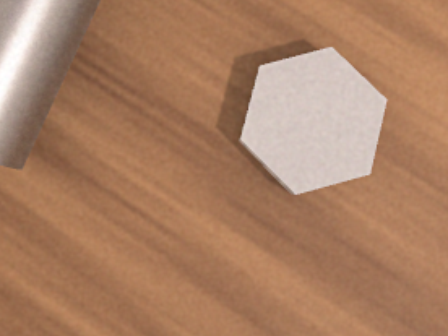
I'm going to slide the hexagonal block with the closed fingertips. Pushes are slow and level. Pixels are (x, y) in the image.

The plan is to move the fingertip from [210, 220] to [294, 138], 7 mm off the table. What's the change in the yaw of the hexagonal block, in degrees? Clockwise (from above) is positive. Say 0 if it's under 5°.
0
